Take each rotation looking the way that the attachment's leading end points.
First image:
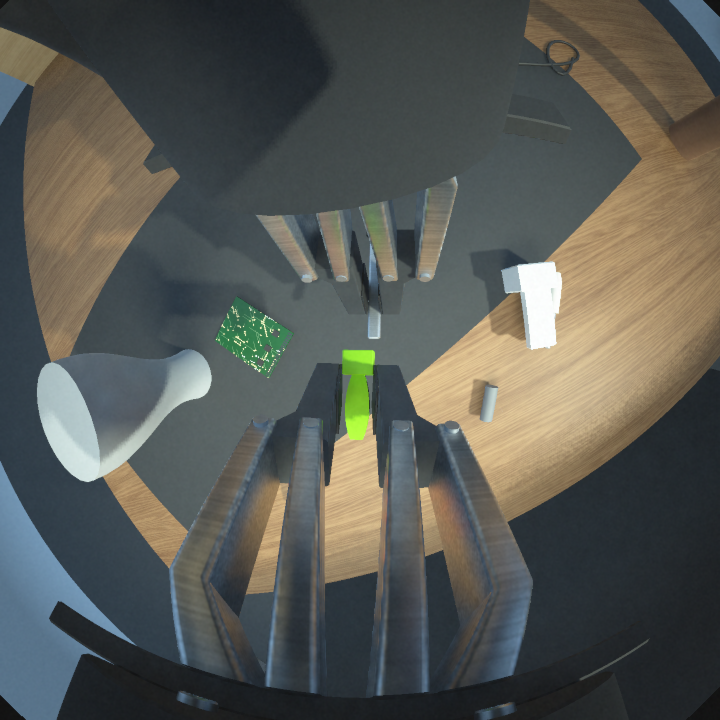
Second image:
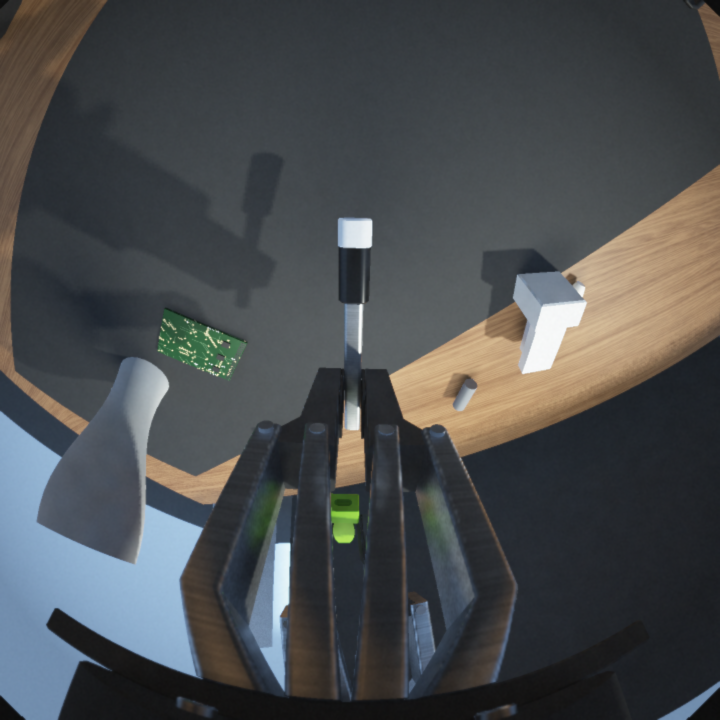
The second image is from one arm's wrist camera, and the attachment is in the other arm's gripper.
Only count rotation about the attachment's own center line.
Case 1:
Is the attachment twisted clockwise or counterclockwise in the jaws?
Counterclockwise
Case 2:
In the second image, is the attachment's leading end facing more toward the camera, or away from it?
Toward
